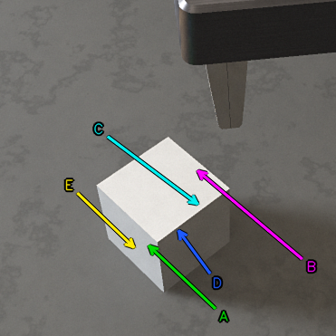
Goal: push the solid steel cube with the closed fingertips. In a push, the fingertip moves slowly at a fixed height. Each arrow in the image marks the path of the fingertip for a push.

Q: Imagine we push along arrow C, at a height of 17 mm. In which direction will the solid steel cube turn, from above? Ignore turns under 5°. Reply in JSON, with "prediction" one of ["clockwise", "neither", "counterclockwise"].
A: {"prediction": "clockwise"}
